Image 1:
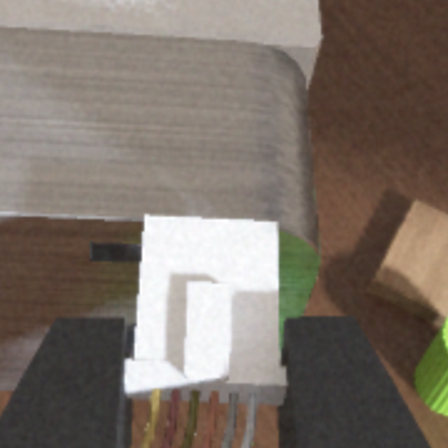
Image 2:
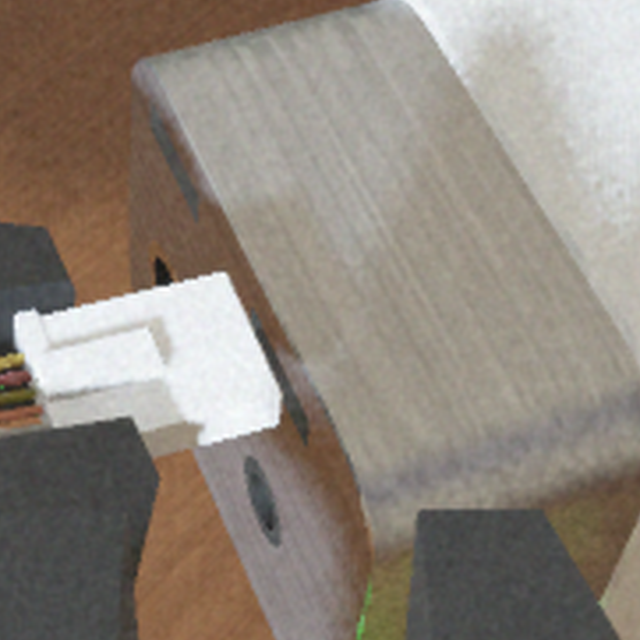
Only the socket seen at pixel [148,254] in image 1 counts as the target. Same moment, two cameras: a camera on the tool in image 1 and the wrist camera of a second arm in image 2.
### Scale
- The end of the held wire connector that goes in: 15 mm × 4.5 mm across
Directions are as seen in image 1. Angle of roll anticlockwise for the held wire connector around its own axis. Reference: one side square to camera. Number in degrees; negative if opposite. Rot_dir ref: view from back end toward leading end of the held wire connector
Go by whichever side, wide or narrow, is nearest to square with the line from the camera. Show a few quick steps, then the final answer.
Across its leading end, its midline runs from (145, 224) to (275, 230)
Square to the camera, that would run from (145, 225) to (275, 229)
So it's rolled about 2° clockwise
Answer: -2
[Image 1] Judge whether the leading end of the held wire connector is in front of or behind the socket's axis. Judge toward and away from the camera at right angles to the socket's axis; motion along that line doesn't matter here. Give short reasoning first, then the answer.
Image 1: leading end at (210, 227), socket at (148, 254)
Image 2: leading end at (253, 346), socket at (278, 376)
Let g be the gap along the axis, d the offset away from image 1's camera, and s the offset to the right in image 1
s ≈ 7.6 mm
In image 1 it looks -3.2 mm out along the axis: 0.86 g + 0.52 d - 0.02 s = -3.2
In image 2 it looks -3.3 mm across the axis (down is positive): 0.57 d + 0.82 s = -3.3
Solving: g = 6.6 mm, d = -16.7 mm
Answer: In front
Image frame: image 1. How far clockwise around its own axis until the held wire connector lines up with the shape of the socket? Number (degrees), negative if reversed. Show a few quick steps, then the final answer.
Across its leading end, its midline runs from (145, 224) to (275, 230)
Matched to the socket, that would run from (145, 222) to (274, 232)
So it's rolled about 3° anticlockwise
Answer: 3
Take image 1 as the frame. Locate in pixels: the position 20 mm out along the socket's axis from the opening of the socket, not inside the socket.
(144, 395)
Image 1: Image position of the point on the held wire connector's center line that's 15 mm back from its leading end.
(206, 345)
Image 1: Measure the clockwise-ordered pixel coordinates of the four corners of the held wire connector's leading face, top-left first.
(145, 213), (277, 219), (273, 241), (145, 235)
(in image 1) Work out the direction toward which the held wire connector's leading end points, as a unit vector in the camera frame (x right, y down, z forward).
[0.03, -0.80, 0.59]
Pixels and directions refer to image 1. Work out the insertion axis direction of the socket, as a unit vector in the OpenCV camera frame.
[0.00, -0.81, 0.58]
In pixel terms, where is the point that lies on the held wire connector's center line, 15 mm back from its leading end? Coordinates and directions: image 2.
(97, 386)
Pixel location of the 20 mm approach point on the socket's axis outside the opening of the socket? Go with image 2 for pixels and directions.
(94, 432)
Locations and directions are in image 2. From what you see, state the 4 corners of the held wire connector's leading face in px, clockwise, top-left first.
(227, 271), (283, 394), (280, 423), (225, 301)
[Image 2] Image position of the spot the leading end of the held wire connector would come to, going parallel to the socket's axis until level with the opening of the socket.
(318, 326)
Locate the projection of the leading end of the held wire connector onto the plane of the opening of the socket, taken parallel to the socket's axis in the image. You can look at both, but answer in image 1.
(209, 180)
